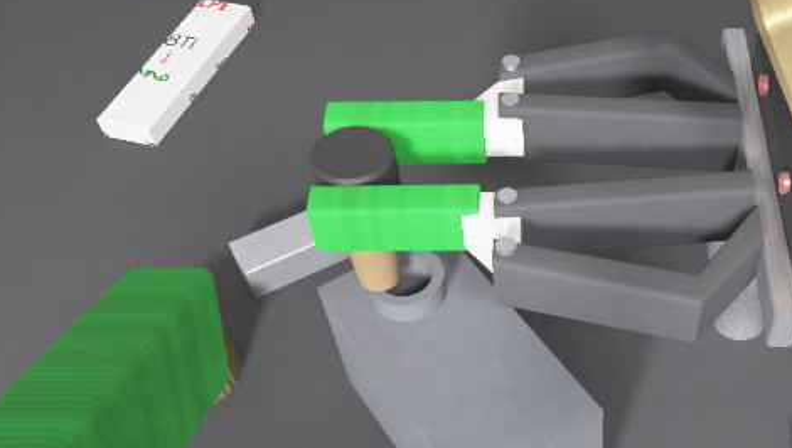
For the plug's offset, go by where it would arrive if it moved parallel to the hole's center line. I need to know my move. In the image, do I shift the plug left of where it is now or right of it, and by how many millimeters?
Right of it, 6.8 mm

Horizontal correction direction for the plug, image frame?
right

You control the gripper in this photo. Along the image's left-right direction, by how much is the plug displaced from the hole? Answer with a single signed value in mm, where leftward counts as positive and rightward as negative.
+6.8 mm

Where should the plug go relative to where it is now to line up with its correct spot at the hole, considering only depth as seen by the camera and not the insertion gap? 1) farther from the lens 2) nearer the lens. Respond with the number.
2
